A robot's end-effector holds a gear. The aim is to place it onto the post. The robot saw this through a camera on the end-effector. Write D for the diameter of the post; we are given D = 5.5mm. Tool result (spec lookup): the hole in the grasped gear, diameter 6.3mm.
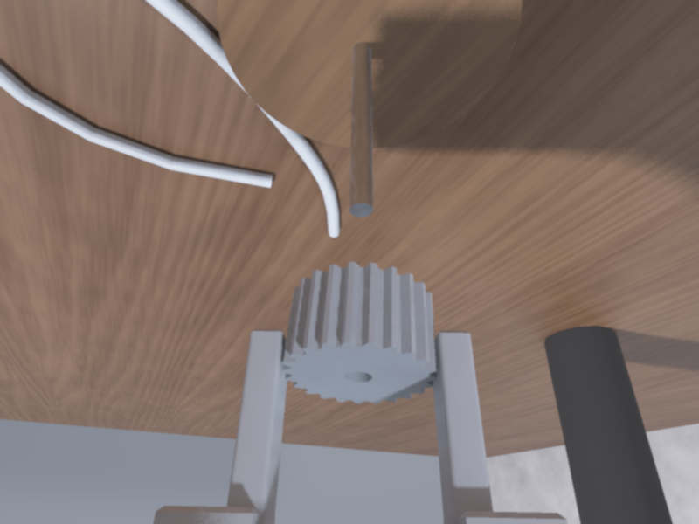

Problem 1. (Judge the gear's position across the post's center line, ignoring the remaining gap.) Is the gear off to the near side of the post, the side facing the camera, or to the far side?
far

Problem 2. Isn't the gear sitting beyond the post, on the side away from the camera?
Yes

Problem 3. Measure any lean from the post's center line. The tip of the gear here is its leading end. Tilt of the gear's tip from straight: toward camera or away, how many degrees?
Away, 6°

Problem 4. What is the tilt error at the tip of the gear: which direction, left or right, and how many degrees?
Right, 2°

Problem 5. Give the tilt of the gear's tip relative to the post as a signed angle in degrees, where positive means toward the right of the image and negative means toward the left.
+2°
